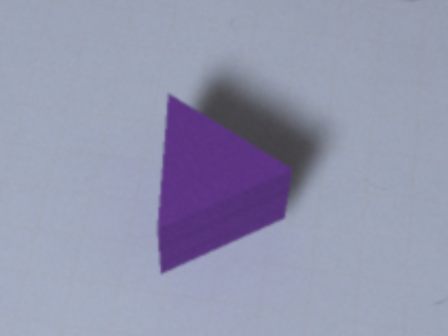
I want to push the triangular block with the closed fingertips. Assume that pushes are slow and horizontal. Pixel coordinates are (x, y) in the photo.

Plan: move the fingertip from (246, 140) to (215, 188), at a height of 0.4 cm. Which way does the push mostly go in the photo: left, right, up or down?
down

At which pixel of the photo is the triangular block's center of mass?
(205, 187)

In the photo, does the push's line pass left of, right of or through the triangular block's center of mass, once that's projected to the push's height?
Through it

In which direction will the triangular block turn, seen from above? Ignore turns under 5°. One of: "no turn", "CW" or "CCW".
no turn
